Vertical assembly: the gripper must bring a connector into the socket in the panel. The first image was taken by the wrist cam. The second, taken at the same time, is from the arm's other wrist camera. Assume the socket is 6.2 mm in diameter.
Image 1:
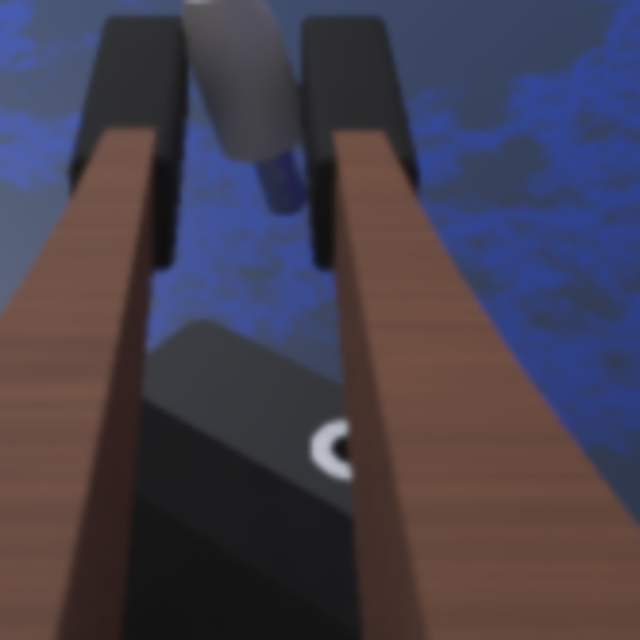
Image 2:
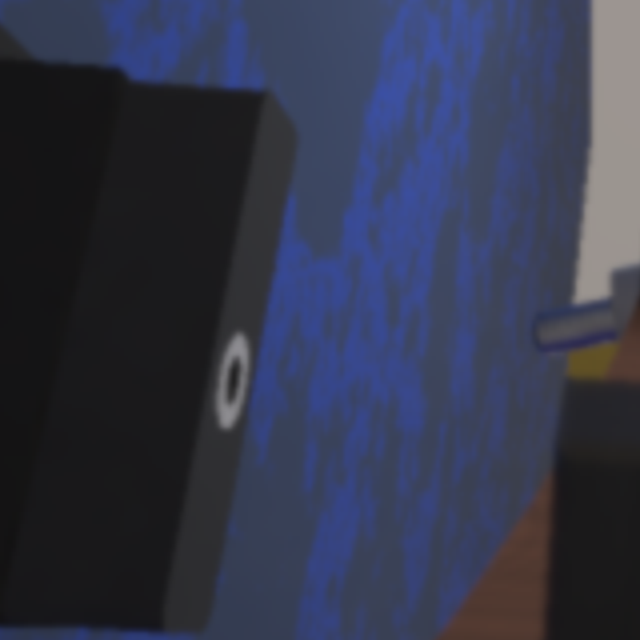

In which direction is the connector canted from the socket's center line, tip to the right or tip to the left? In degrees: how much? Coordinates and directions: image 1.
right, 18°
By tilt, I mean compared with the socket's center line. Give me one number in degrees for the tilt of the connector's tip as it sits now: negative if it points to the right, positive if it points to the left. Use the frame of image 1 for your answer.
-18°
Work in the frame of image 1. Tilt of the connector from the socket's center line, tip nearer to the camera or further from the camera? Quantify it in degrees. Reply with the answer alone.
further, 1°
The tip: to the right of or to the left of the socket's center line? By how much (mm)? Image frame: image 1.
left, 9.1 mm
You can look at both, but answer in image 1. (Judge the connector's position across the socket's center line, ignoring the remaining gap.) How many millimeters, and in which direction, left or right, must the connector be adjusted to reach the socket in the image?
9.1 mm, right
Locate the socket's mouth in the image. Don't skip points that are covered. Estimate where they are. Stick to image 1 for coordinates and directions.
(352, 449)
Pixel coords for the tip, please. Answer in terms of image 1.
(290, 207)
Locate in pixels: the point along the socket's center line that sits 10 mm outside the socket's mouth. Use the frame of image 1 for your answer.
(354, 387)
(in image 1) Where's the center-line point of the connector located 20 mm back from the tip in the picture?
(244, 75)
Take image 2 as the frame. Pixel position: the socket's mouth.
(233, 381)
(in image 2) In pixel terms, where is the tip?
(536, 335)
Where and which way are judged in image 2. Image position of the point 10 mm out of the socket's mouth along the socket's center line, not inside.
(313, 386)
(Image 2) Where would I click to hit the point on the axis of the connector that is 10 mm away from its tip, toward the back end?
(614, 318)
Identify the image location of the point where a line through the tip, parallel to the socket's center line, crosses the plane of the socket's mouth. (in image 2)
(232, 314)
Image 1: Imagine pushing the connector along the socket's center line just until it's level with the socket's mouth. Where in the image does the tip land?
(286, 448)
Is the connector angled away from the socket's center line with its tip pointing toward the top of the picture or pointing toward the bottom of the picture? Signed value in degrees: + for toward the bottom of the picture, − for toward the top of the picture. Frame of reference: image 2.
+15
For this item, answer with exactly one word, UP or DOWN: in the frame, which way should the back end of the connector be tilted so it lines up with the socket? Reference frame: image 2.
DOWN
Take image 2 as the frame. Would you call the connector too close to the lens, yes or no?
Yes
